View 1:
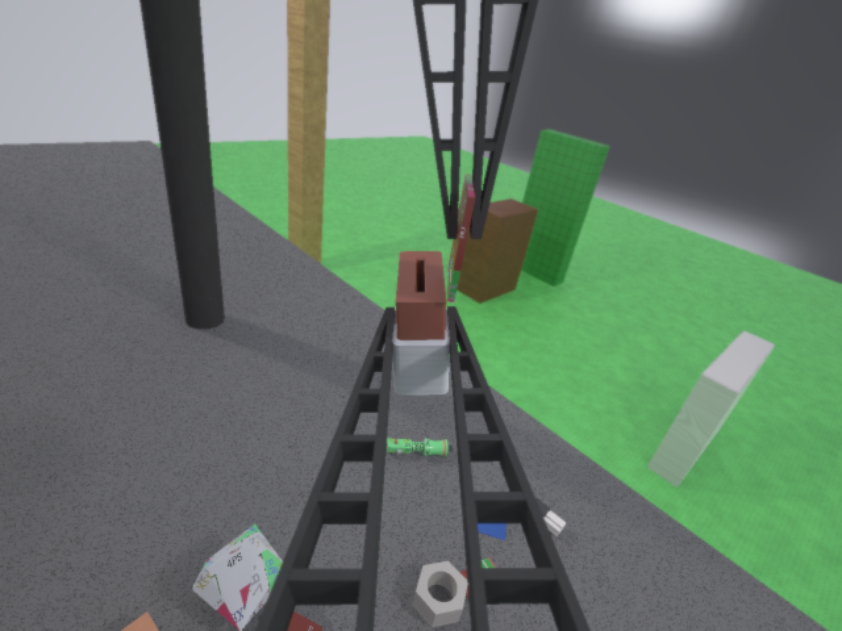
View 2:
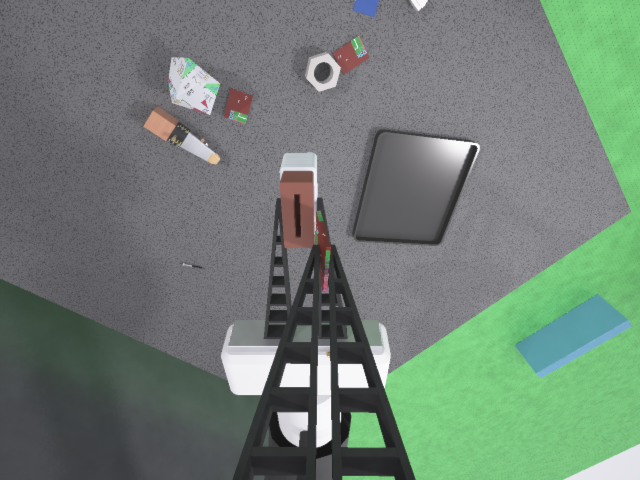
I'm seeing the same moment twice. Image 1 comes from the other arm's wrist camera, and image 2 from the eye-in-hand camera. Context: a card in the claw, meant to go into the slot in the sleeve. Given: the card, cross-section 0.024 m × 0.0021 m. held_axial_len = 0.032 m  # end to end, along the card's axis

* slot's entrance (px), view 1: [420, 274]
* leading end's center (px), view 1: [450, 284]
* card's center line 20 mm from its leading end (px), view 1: [462, 224]
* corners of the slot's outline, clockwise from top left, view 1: [417, 258], [424, 258], [425, 291], [416, 292]
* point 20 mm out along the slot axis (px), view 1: [420, 216]
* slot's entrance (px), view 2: [297, 217]
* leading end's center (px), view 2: [317, 231]
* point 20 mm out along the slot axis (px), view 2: [295, 239]
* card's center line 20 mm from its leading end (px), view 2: [322, 254]
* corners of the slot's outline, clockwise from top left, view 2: [294, 195], [299, 195], [301, 237], [296, 237]
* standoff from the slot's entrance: 0.5 mm
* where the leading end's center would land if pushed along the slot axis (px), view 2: [317, 231]
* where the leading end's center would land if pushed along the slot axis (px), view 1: [450, 285]
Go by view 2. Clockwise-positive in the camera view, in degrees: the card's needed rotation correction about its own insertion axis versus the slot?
-3°
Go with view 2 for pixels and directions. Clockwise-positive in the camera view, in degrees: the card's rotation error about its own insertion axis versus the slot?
3°
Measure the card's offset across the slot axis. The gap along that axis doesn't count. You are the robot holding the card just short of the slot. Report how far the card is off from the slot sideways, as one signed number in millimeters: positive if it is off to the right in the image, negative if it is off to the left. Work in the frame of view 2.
+10.2 mm
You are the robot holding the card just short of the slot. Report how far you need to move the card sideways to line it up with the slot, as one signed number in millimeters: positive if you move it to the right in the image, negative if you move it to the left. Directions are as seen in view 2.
-10.2 mm
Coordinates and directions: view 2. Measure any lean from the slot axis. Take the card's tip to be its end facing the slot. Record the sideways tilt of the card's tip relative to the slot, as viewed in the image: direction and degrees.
Left, 8°
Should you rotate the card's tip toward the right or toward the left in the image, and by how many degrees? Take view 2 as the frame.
Toward the right, 8°
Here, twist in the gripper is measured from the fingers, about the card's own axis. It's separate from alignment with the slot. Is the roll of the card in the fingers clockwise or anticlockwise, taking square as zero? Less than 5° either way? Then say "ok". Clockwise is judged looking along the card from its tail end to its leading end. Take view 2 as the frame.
ok
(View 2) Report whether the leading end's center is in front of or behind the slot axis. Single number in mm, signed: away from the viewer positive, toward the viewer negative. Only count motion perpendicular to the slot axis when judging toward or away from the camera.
7.2
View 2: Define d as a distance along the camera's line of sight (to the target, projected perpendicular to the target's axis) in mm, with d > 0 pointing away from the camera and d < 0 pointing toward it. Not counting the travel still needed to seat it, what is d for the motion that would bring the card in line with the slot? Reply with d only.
-7.2
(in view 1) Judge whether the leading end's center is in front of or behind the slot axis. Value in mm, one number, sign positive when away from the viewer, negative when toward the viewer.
-7.7
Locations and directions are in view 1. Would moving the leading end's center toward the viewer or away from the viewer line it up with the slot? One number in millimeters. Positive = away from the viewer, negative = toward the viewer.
7.7
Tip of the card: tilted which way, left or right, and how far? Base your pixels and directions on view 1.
8° to the left
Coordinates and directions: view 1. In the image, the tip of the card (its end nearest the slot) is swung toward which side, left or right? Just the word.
left
